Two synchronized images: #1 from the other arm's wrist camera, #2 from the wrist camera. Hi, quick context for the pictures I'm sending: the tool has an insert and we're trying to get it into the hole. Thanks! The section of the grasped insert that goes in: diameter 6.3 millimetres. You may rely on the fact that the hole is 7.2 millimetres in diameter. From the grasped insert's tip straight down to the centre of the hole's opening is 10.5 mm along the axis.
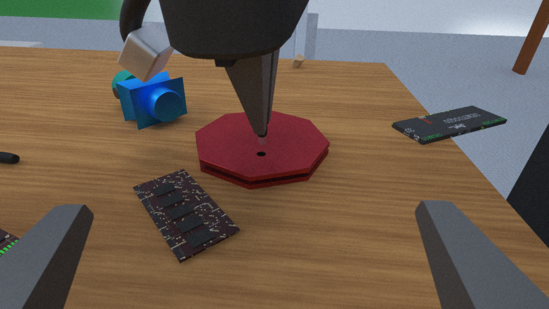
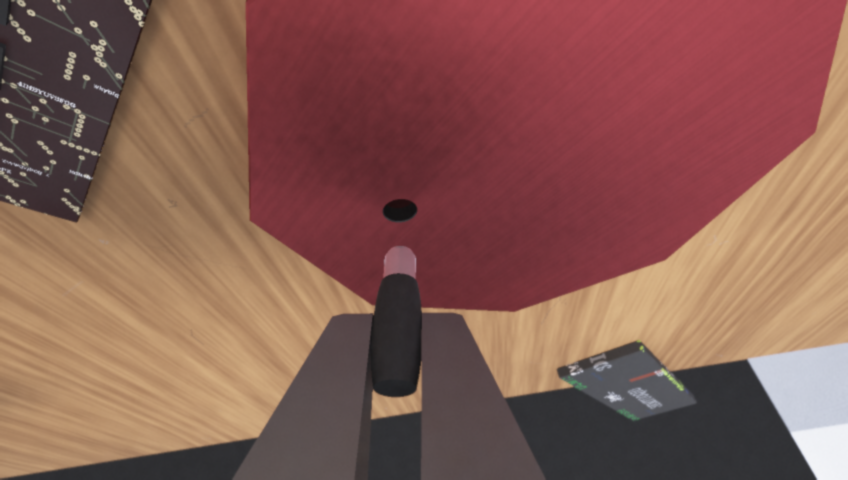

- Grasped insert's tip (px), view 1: x=262, y=143
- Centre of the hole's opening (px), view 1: x=261, y=153
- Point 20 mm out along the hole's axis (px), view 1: x=261, y=131
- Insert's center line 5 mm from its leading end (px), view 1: x=262, y=137
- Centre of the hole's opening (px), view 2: x=400, y=211
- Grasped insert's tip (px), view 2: x=400, y=253
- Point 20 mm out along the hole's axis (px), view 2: x=408, y=289
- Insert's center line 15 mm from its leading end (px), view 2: x=397, y=316
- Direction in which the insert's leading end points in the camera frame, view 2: [0.00, -0.75, 0.66]
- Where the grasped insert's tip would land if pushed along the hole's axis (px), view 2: x=396, y=215
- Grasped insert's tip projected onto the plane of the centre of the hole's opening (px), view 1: x=262, y=154

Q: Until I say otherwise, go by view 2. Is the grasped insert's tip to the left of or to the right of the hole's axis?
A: Left

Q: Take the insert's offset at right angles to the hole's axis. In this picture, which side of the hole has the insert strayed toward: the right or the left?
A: It has strayed toward the left.

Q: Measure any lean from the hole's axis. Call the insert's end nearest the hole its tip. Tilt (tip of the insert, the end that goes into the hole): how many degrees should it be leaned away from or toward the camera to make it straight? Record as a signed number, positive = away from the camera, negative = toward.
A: -4°

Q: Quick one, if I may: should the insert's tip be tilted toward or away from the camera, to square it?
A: Toward

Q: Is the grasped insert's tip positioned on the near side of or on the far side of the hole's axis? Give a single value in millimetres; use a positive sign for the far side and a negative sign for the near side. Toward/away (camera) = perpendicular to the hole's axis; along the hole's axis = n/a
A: 1

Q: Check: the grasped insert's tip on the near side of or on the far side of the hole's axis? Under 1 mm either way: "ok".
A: Far side

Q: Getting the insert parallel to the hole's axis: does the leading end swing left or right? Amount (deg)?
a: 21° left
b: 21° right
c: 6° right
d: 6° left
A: d

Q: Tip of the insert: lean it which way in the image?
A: Left
